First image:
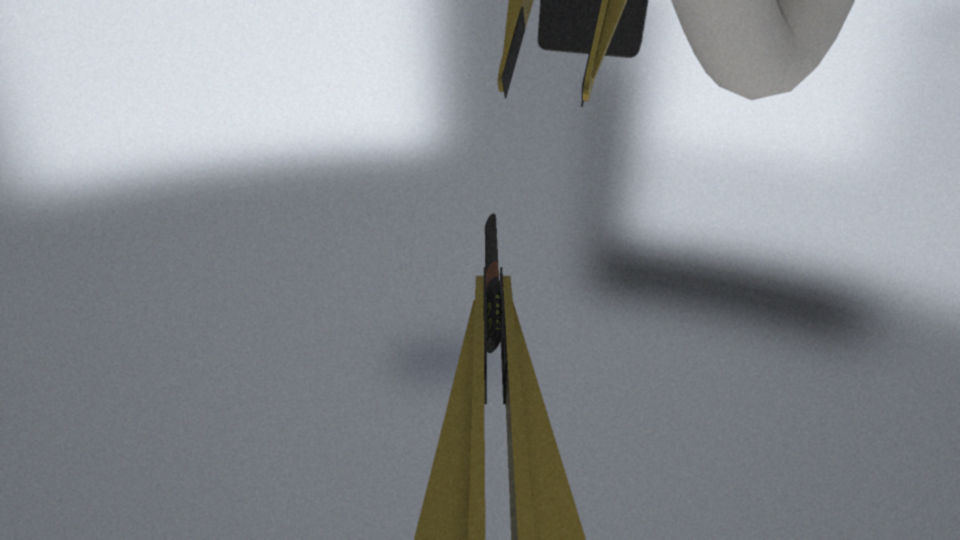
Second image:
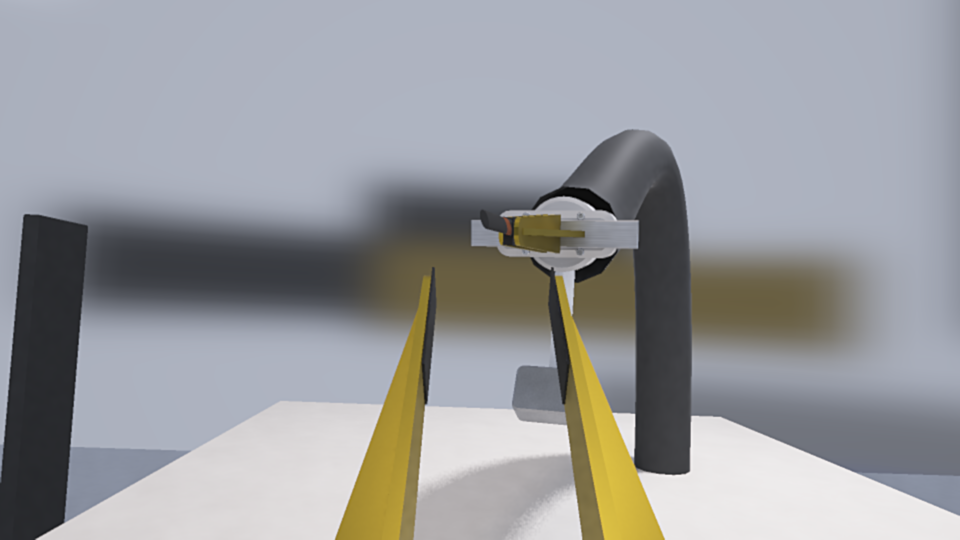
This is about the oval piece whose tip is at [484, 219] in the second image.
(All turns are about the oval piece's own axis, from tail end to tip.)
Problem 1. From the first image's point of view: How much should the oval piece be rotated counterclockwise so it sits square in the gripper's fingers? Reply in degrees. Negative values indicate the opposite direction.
18
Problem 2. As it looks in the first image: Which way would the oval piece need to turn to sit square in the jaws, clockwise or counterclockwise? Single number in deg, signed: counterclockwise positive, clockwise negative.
18
